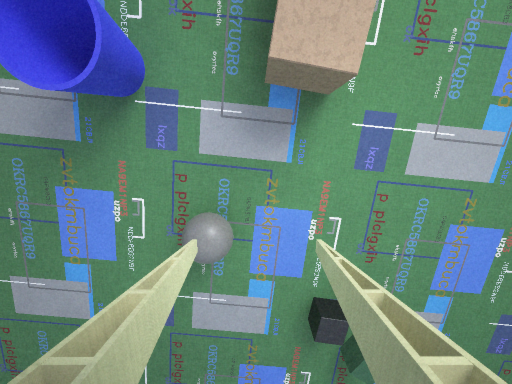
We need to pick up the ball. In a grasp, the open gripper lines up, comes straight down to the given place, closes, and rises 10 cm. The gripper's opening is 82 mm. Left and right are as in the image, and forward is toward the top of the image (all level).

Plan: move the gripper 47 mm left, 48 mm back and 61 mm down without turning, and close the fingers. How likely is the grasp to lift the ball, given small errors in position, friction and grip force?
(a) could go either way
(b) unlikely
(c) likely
b

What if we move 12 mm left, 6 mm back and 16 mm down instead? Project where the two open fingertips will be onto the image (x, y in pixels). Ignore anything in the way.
(187, 243) and (293, 243)

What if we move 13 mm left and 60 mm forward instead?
(171, 157) and (301, 157)
